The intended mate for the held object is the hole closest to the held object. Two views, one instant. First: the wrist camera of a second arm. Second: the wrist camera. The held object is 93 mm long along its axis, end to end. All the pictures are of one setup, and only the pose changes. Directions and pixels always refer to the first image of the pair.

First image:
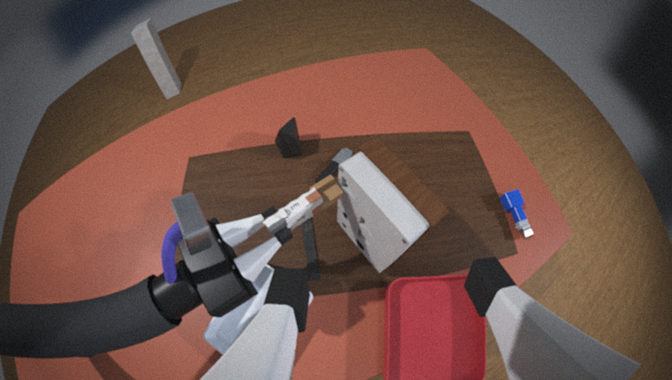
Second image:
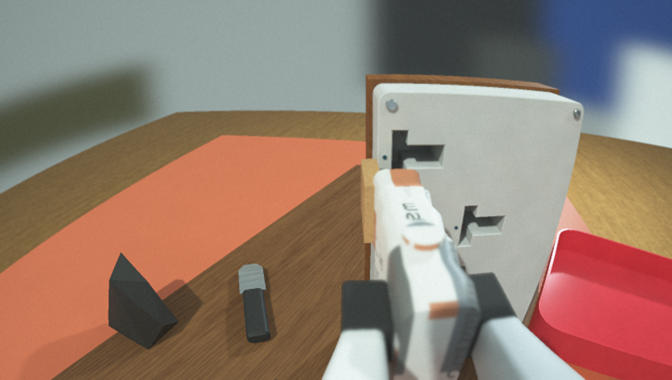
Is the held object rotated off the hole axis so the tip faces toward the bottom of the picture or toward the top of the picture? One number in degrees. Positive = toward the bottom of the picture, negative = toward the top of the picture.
0
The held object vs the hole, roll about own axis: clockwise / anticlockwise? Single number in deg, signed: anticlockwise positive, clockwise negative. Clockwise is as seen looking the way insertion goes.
0
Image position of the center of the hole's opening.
[348, 189]
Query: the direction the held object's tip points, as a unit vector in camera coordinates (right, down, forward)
[0.80, -0.53, 0.28]

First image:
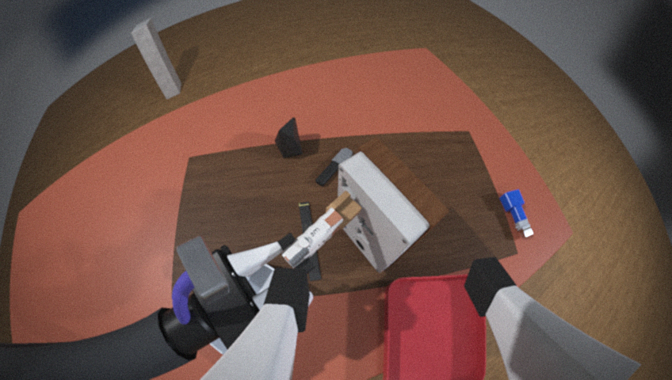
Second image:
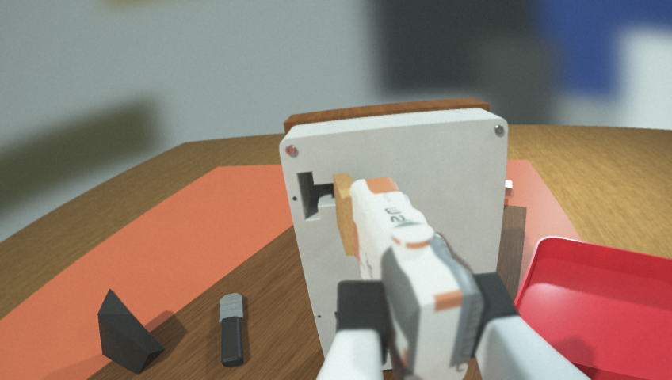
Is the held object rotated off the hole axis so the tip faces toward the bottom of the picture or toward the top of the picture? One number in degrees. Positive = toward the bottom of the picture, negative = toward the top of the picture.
-8
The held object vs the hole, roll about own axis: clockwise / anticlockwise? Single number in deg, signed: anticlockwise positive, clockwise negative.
-3
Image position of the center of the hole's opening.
[348, 189]
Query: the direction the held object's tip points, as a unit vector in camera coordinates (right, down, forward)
[0.70, -0.63, 0.34]

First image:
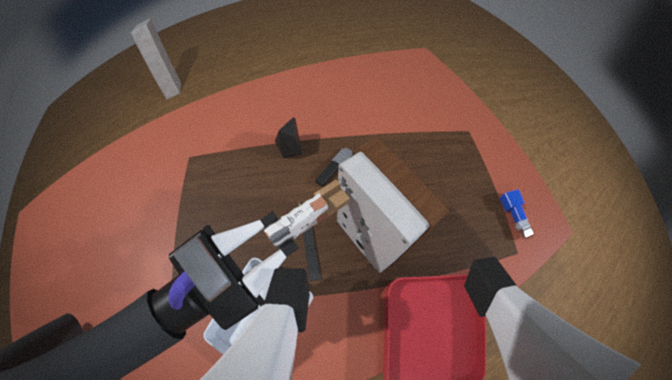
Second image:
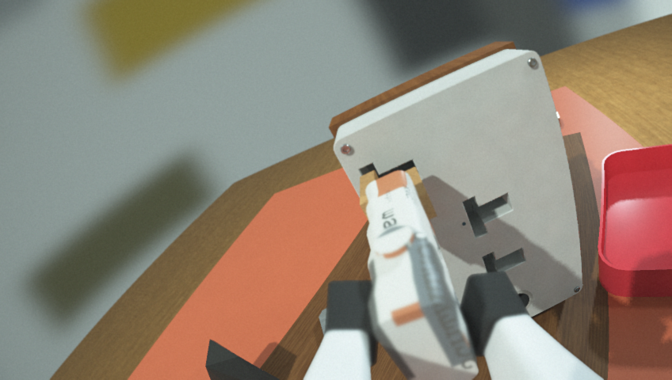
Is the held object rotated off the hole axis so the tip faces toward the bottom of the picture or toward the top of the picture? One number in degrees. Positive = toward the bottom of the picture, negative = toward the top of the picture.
0
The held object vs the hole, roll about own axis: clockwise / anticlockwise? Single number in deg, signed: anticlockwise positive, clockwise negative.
0
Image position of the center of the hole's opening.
[348, 189]
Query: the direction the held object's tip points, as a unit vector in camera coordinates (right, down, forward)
[0.80, -0.52, 0.28]

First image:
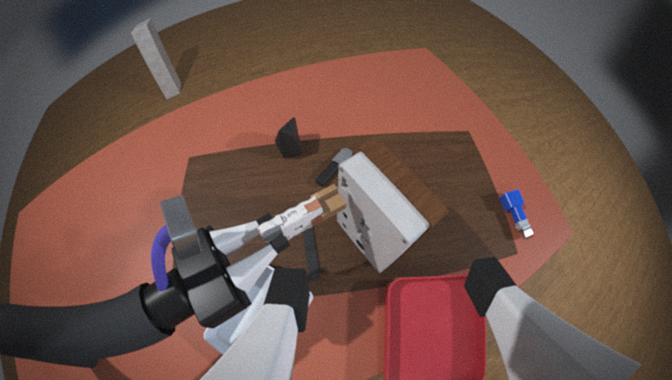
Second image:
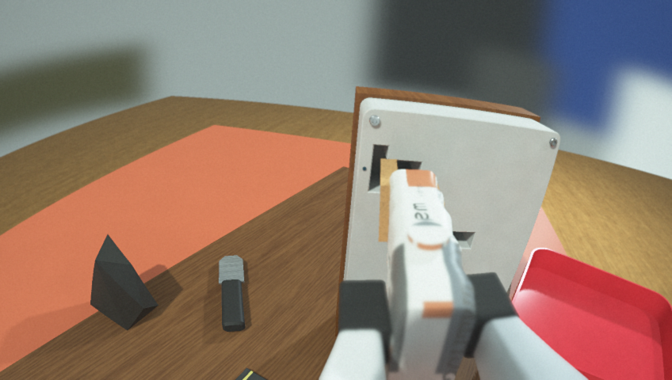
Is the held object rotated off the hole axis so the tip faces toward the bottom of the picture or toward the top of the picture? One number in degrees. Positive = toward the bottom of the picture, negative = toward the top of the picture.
6
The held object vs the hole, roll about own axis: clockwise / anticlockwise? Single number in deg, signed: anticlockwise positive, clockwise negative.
5
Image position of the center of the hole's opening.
[348, 189]
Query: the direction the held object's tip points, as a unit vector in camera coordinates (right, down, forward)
[0.86, -0.45, 0.24]
